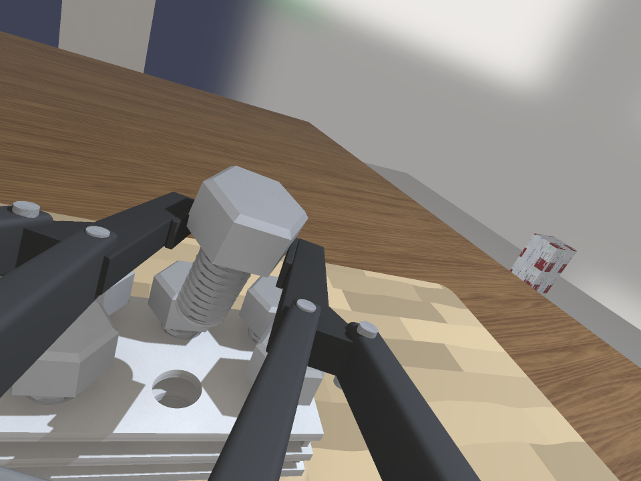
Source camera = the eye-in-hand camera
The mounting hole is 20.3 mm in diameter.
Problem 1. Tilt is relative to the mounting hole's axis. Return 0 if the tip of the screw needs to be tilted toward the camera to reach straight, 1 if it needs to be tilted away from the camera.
0
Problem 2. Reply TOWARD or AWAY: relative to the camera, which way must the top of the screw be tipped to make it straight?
AWAY
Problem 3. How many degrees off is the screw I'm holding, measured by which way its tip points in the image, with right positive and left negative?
-8.6°
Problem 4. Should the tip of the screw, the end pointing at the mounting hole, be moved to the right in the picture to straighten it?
Yes
